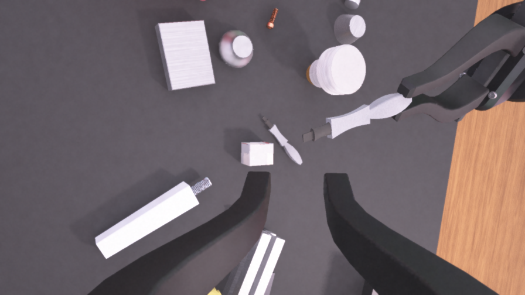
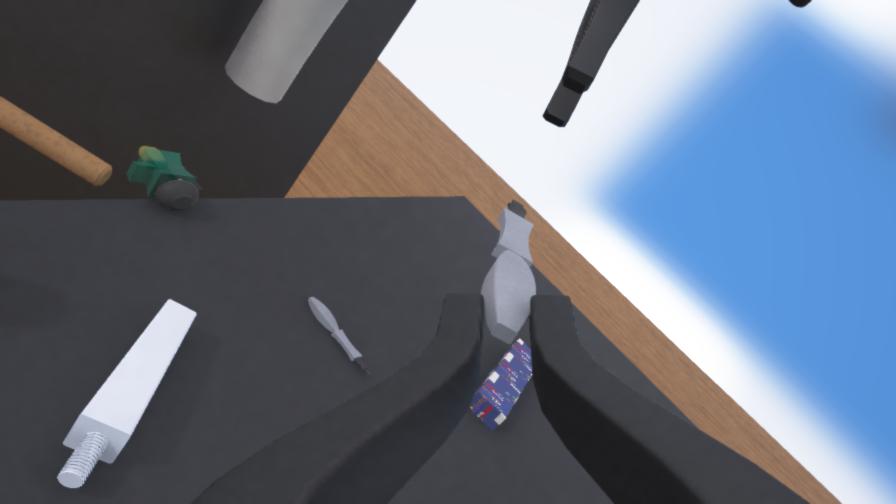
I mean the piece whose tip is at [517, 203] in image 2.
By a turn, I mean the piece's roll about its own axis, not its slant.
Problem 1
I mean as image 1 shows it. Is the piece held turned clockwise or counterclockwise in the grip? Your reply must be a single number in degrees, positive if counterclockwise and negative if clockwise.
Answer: 30.3
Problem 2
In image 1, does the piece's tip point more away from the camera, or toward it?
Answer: toward
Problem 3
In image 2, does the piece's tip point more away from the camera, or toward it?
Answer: away
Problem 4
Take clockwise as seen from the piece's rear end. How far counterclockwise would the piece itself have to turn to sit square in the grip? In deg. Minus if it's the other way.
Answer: 30.3
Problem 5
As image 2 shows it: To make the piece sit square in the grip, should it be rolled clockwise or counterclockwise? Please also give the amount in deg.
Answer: 30.3° counterclockwise
